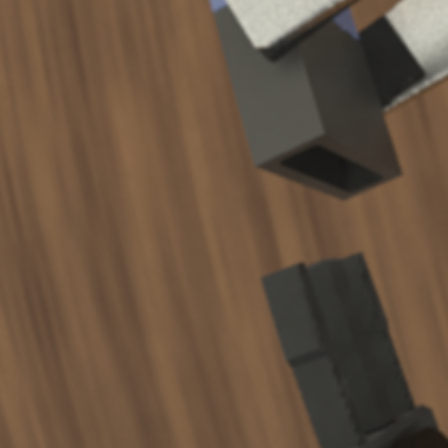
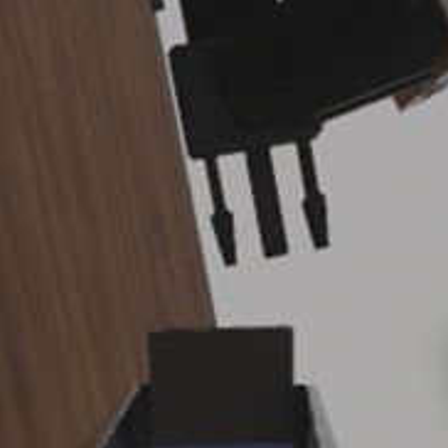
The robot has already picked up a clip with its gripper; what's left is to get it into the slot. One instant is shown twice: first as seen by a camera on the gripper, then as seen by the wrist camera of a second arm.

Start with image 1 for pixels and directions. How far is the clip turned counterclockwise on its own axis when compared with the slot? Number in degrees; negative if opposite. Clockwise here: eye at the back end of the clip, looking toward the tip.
1.7
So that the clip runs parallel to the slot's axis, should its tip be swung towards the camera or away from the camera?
away
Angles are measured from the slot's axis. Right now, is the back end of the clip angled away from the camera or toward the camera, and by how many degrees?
Away from the camera, 9.8 degrees
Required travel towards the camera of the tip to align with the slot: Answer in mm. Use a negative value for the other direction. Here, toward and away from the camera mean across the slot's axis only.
-11.0
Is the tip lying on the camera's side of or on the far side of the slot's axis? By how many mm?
camera's side, 11.0 mm
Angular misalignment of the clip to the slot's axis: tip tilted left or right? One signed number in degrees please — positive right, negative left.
-0.9
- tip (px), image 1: [314, 263]
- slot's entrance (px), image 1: [335, 170]
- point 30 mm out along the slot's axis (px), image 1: [398, 365]
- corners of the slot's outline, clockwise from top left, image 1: [275, 163], [317, 143], [386, 177], [350, 193]
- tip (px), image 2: [276, 256]
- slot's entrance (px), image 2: [220, 328]
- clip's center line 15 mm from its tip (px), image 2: [263, 186]
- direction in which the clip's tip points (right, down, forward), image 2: [0.19, 0.97, 0.13]
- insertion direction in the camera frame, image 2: [0.02, 0.99, 0.17]
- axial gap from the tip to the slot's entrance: 15.0 mm
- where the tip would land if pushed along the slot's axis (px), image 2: [278, 326]
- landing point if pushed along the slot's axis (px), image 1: [283, 160]
